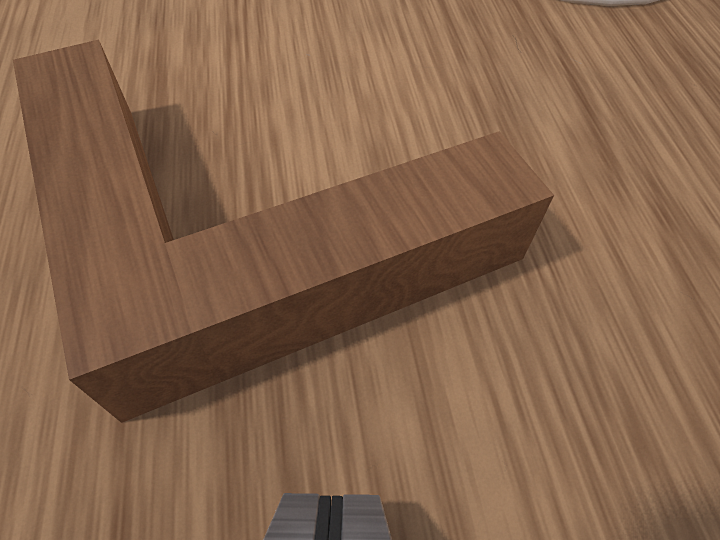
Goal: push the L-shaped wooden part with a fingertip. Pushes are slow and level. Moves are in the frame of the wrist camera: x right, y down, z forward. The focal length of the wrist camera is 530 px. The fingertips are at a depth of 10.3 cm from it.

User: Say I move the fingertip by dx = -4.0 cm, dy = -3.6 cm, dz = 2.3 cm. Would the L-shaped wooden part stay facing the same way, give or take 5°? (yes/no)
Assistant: no
